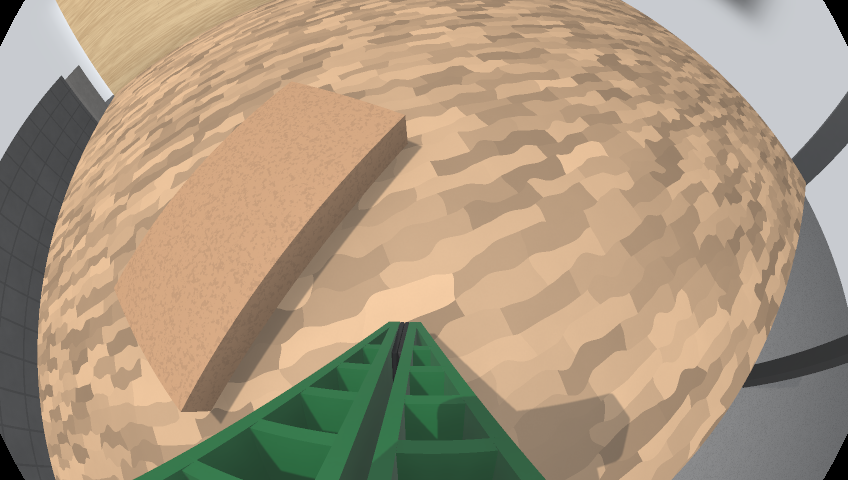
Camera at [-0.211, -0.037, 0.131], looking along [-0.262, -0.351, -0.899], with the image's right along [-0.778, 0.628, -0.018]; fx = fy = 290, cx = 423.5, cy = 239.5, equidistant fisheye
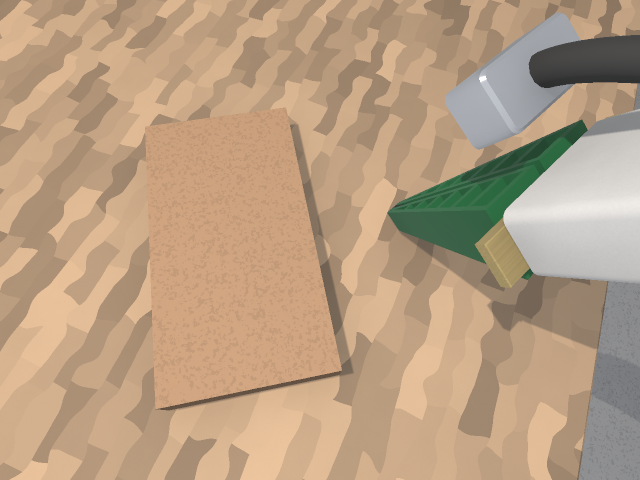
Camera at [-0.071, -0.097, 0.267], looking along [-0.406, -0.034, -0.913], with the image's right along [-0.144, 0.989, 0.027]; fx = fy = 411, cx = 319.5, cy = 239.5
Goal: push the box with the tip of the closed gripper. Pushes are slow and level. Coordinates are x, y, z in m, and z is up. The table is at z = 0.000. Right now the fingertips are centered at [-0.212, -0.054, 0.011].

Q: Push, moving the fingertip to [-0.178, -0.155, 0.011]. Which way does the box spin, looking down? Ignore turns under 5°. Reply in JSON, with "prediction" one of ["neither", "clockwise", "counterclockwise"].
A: {"prediction": "neither"}

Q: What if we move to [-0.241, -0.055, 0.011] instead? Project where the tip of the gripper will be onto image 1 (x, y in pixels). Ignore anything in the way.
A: [458, 293]

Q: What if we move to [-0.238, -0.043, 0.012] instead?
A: [470, 318]
